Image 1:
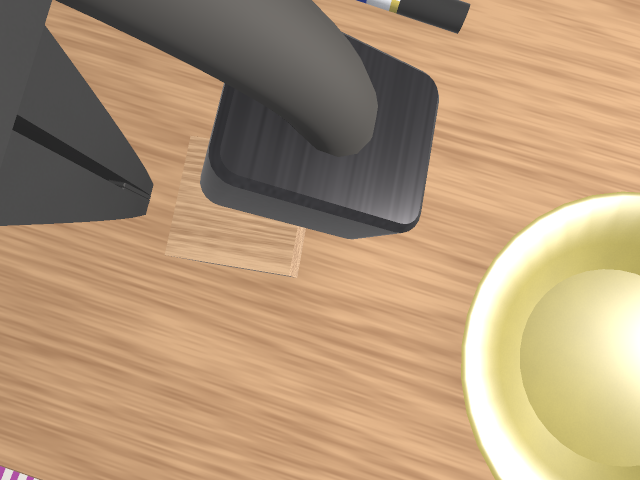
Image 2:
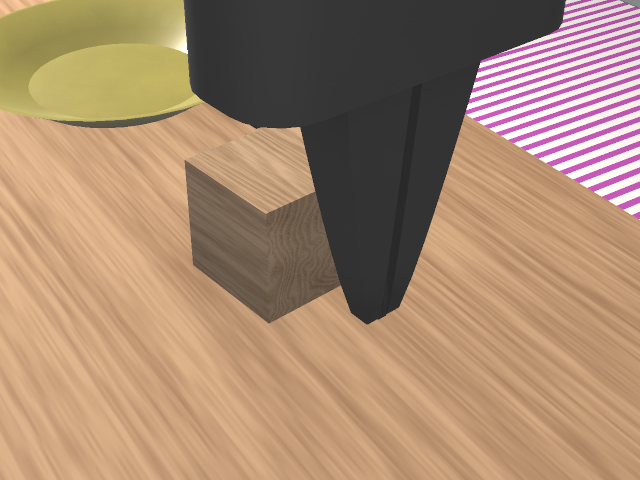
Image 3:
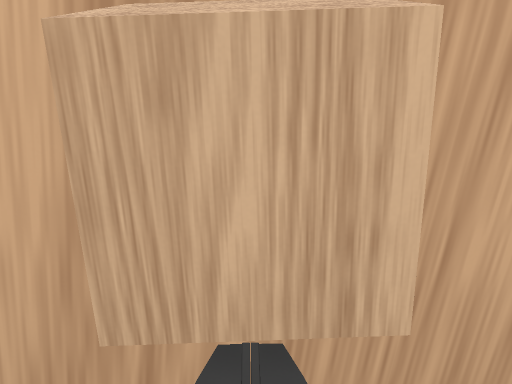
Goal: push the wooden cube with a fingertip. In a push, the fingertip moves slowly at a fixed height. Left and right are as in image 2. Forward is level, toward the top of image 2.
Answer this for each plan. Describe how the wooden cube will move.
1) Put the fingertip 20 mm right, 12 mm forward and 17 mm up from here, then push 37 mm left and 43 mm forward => It slides, and turns counterclockwise by about 10° (seen from above).
